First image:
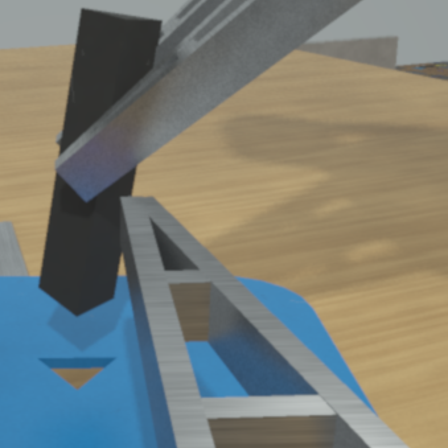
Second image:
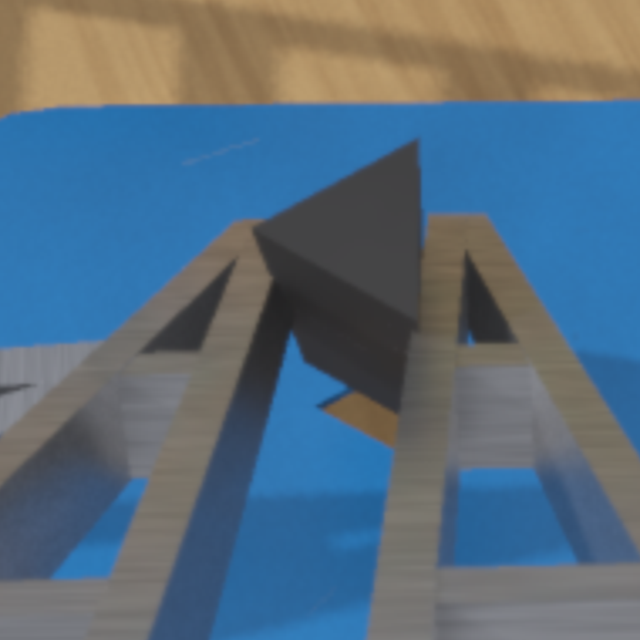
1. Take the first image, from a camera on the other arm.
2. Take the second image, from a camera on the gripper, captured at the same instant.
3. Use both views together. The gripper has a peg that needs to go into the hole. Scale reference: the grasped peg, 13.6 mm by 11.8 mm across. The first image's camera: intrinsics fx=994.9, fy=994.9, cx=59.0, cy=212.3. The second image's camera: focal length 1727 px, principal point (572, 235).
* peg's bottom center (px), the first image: (76, 300)
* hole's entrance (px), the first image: (77, 368)
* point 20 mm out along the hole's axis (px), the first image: (76, 262)
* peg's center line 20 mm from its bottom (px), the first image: (94, 189)
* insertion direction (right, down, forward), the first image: [0.01, 0.96, 0.30]
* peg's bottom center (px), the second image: (384, 361)
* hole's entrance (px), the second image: (394, 405)
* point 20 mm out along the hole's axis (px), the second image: (381, 336)
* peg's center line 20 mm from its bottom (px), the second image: (377, 317)
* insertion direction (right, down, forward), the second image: [-0.03, 0.41, 0.91]
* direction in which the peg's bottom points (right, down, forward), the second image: [-0.07, 0.26, 0.96]
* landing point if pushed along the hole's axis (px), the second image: (393, 404)
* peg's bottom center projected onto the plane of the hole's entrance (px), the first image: (76, 368)
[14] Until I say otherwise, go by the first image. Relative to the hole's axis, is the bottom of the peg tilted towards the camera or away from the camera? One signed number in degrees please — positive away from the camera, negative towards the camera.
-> -2
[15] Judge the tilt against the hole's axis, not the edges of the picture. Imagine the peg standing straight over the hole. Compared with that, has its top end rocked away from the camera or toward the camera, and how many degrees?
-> Away from the camera, 2 degrees.
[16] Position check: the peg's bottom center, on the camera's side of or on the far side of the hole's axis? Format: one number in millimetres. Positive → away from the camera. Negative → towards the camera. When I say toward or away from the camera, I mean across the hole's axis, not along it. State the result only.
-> 0
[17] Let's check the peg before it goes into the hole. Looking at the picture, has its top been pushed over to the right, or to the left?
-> Right
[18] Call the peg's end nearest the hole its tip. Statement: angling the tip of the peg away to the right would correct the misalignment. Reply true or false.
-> true
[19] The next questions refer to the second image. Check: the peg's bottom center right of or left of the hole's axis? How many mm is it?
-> 0 mm
